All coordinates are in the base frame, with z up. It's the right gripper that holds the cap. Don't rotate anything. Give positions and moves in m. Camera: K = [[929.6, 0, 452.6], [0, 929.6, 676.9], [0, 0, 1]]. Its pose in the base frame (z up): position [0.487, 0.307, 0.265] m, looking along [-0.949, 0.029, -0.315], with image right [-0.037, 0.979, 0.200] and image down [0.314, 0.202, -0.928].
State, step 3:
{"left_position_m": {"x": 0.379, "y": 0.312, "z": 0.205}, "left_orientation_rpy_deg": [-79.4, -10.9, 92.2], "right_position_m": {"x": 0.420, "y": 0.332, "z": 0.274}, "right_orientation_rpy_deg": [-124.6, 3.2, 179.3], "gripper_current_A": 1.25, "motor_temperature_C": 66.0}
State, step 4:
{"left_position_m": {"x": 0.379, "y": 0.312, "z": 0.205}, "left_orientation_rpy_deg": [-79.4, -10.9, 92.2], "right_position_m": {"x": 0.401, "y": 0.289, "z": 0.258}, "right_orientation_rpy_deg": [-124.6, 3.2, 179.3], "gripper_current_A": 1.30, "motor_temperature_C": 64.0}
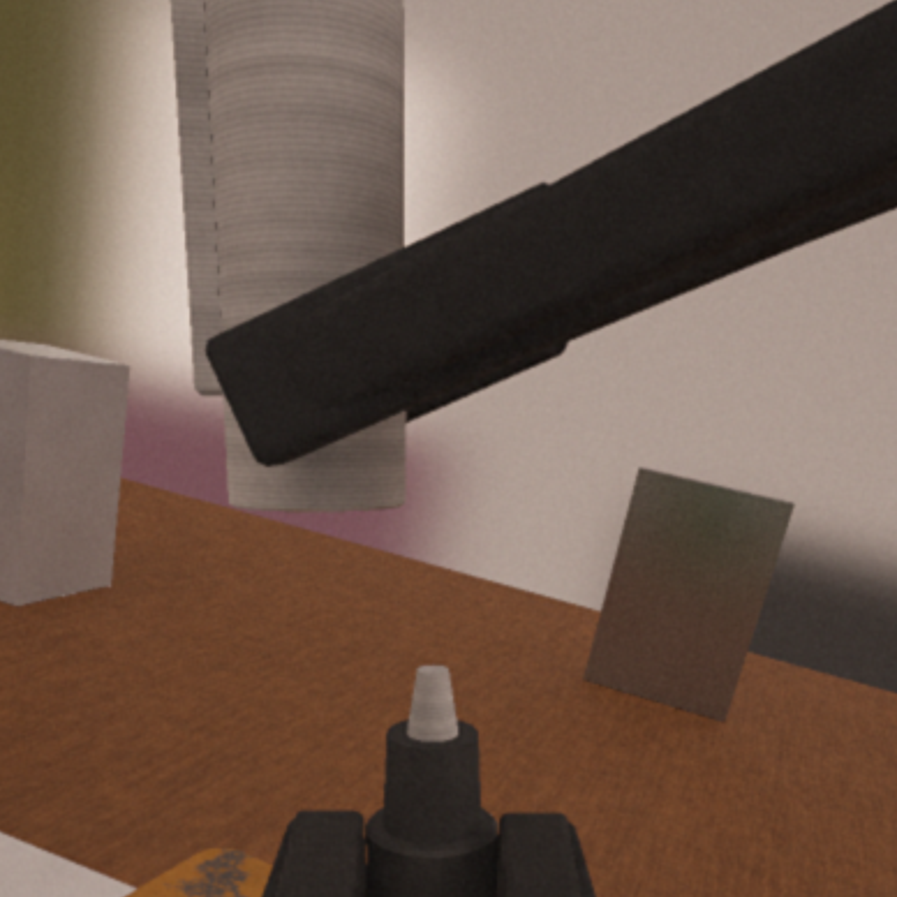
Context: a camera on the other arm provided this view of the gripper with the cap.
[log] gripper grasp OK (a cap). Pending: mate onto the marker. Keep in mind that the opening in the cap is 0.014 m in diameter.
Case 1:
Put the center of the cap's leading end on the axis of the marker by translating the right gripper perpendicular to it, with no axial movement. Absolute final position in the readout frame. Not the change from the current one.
{"x": 0.376, "y": 0.298, "z": 0.259}
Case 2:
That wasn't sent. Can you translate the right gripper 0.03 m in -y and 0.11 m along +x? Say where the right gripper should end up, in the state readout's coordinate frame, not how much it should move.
{"x": 0.511, "y": 0.259, "z": 0.258}
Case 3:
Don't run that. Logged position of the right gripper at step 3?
{"x": 0.420, "y": 0.332, "z": 0.274}
